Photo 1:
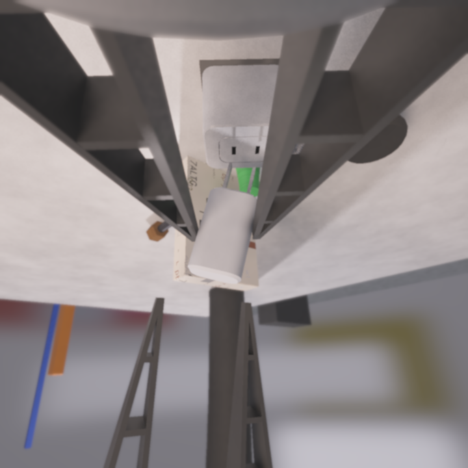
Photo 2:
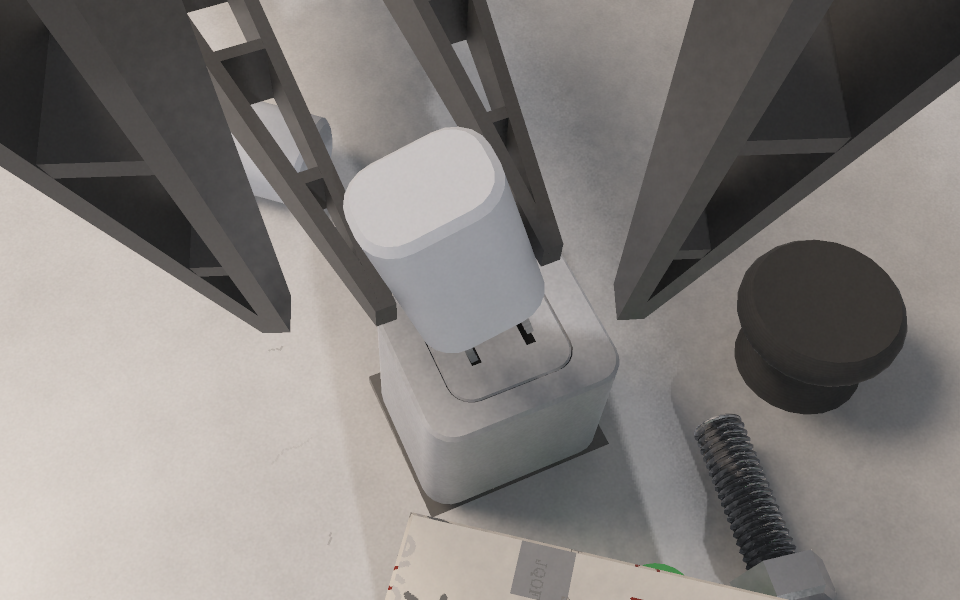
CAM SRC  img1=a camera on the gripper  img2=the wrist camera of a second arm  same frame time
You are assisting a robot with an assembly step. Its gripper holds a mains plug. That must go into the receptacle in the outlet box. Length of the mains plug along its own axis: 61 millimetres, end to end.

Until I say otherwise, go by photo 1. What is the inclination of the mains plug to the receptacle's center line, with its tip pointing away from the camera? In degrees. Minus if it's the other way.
+3

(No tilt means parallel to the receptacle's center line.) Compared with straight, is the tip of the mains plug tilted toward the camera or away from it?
The tip is tilted 3° away from the camera.

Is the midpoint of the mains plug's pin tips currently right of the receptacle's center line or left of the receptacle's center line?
Left

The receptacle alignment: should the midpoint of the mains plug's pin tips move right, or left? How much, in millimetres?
2 mm right

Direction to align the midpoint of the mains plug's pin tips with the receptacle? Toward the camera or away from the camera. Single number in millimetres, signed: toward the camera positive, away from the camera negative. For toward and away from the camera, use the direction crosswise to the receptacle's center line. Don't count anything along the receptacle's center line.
+3

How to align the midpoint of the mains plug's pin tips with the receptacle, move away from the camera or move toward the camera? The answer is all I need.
Toward

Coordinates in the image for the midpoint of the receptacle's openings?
[245, 150]

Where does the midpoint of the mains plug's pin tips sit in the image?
[242, 167]

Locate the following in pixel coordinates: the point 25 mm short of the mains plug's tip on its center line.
[231, 208]

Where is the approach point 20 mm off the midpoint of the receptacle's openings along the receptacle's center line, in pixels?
[247, 183]

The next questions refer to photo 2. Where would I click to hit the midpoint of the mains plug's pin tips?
[496, 335]

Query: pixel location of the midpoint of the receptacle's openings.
[497, 340]

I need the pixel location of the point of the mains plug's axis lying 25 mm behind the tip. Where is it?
[470, 284]

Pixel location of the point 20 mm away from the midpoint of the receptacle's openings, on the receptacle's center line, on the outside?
[503, 292]

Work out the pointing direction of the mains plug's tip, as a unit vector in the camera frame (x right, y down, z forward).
[0.20, 0.40, 0.89]

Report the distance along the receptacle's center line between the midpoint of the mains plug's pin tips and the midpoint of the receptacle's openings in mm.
9 mm

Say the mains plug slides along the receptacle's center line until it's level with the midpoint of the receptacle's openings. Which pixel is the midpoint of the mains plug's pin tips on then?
[494, 355]

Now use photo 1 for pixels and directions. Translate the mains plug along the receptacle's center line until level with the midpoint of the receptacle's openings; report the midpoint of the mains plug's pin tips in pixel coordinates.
[241, 153]

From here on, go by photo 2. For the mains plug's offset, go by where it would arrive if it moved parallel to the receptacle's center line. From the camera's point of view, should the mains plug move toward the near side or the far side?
Toward the far side.

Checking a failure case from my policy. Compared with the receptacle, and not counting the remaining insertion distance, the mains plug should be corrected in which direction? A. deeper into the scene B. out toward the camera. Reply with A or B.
A

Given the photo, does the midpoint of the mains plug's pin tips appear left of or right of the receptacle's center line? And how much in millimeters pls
0 mm
